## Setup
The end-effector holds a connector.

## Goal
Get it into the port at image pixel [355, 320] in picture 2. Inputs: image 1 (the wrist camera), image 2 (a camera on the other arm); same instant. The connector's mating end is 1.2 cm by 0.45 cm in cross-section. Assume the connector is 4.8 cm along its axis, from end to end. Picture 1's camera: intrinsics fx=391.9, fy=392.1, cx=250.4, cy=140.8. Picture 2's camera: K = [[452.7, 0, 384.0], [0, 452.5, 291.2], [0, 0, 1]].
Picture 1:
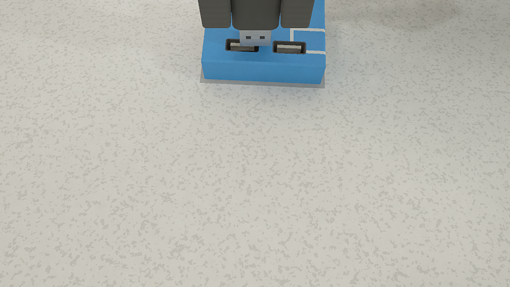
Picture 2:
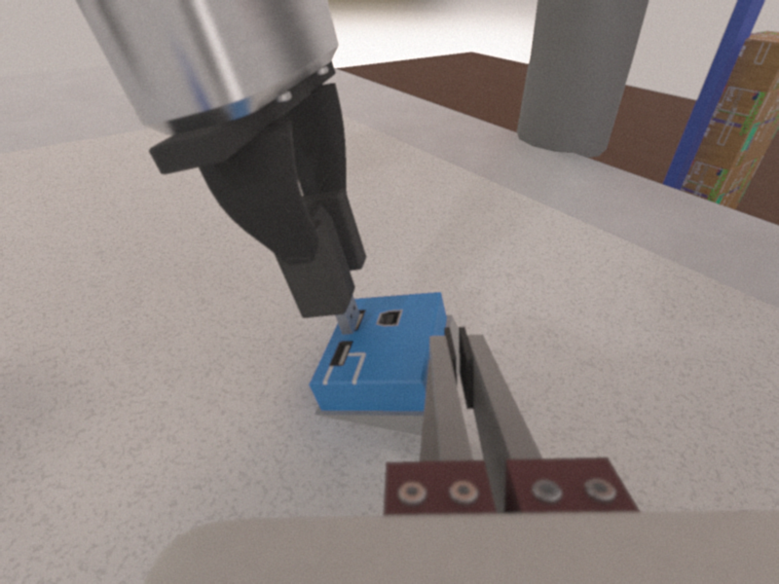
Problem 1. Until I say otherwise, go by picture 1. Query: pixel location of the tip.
[255, 41]

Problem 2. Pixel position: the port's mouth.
[242, 45]

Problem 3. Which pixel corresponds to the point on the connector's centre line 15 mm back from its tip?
[255, 16]

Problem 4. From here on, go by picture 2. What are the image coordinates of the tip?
[351, 324]

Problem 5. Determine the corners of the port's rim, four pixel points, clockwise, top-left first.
[353, 310], [365, 310], [357, 330], [345, 330]

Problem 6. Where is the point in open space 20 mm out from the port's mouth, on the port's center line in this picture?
[340, 278]

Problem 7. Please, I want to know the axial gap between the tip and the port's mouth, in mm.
2.1

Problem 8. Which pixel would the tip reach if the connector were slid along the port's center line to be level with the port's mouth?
[353, 328]

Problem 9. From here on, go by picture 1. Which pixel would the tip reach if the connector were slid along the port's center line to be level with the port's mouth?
[255, 44]

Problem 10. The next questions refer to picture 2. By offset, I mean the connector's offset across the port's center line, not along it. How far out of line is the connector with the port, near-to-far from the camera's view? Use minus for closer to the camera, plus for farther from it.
-4.8 mm

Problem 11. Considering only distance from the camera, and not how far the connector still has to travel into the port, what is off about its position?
It is too close to the camera

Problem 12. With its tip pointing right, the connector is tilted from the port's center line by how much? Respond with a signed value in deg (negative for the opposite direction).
0

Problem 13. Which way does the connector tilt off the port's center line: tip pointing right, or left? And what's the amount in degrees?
0 deg

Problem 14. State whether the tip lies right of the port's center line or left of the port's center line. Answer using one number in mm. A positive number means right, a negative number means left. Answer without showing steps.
-2.0

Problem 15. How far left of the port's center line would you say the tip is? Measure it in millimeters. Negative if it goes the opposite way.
+2.0

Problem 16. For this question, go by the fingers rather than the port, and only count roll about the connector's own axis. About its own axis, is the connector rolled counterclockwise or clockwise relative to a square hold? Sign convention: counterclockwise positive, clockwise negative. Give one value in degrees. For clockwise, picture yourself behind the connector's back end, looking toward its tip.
0
